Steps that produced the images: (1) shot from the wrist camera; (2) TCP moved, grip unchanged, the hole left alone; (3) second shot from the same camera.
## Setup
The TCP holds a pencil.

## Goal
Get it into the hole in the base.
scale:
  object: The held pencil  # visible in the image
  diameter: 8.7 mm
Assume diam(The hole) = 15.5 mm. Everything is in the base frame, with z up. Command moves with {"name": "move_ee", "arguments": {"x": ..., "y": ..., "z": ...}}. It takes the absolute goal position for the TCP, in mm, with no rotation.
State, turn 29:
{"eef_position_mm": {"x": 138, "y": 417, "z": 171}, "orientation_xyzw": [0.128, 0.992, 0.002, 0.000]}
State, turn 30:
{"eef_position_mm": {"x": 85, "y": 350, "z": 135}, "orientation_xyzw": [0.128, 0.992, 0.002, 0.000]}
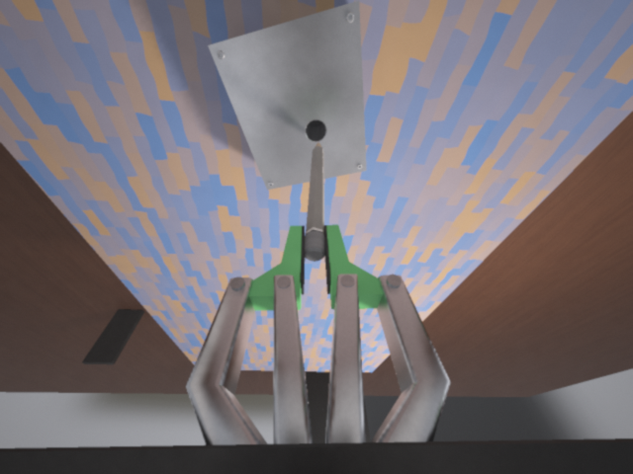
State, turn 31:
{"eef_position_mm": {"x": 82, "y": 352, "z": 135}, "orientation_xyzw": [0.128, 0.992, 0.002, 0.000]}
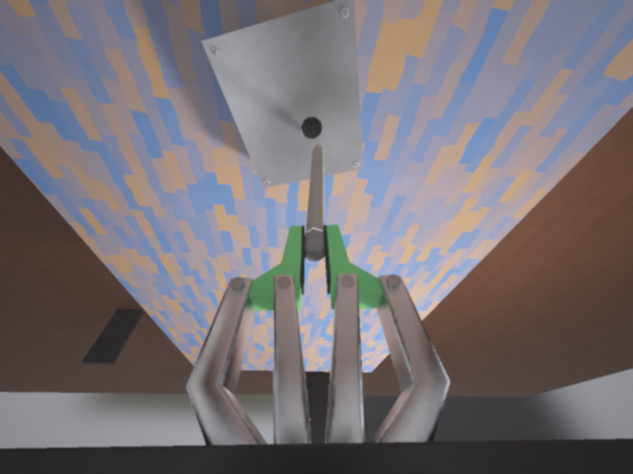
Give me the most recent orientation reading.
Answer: [0.128, 0.992, 0.002, 0.000]
